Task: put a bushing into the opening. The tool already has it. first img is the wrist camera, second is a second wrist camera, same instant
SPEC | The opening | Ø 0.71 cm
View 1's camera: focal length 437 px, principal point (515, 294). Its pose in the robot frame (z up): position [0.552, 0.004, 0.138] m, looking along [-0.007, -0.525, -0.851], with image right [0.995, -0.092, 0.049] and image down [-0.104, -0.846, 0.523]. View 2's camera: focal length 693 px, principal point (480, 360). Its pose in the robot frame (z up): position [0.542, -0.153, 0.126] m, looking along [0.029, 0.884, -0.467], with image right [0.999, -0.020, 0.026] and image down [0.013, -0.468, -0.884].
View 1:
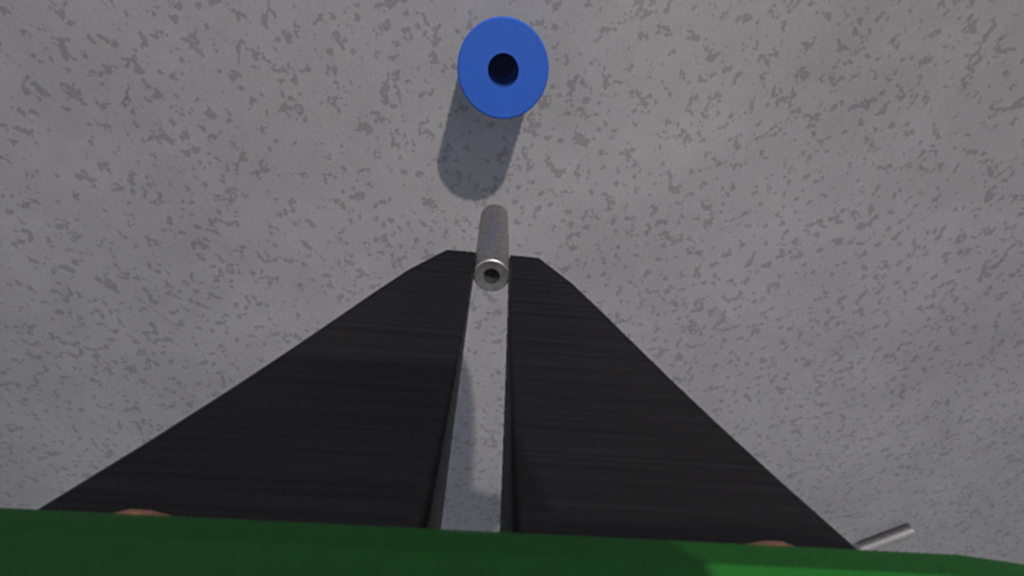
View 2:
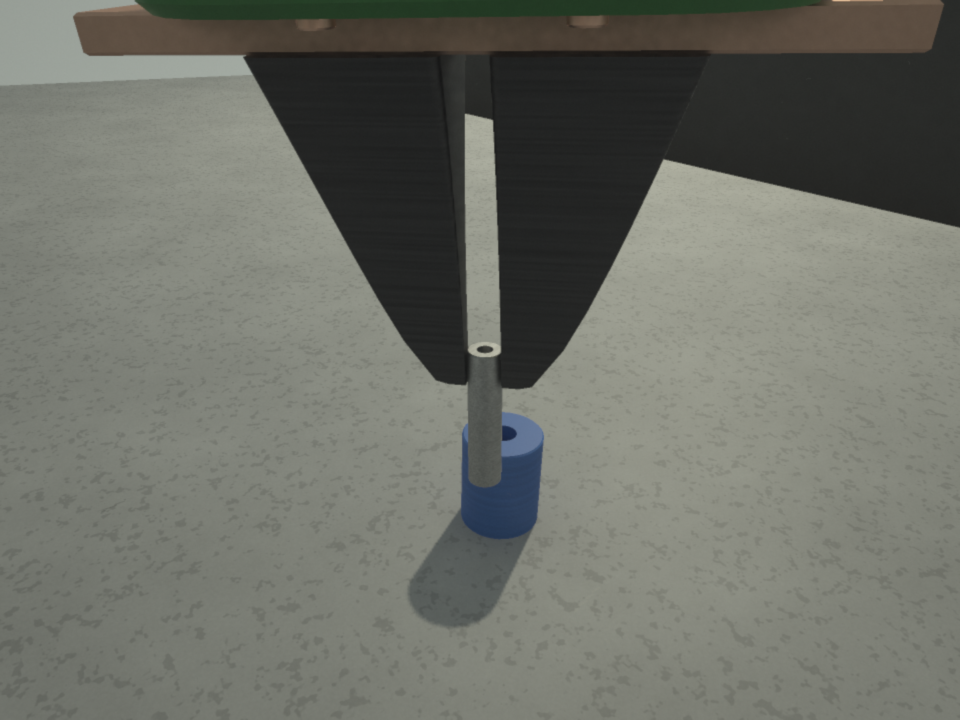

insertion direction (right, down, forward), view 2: [-0.03, 0.88, 0.47]
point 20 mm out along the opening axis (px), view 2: (506, 364)
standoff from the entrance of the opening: 0.99 cm
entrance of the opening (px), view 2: (503, 433)
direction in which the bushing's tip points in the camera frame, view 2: [0.00, 0.89, 0.46]
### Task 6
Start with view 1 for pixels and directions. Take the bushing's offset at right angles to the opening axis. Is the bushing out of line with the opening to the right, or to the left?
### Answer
left
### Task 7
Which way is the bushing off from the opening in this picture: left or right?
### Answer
left
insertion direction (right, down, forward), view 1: [-0.05, -0.52, 0.85]
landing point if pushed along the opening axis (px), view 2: (483, 513)
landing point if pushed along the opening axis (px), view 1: (494, 203)
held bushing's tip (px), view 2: (484, 477)
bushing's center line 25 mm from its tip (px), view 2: (485, 372)
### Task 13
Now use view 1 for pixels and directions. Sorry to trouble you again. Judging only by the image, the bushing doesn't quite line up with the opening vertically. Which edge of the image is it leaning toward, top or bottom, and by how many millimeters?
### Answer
Bottom, 31.7 mm
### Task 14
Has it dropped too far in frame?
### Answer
Yes
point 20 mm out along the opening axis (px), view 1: (505, 79)
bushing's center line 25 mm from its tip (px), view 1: (492, 264)
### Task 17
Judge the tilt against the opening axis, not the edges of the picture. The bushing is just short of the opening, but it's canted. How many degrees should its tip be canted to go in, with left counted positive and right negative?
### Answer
+2°
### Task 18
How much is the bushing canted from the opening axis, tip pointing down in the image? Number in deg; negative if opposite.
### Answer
0
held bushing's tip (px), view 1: (494, 217)
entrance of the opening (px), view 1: (503, 70)
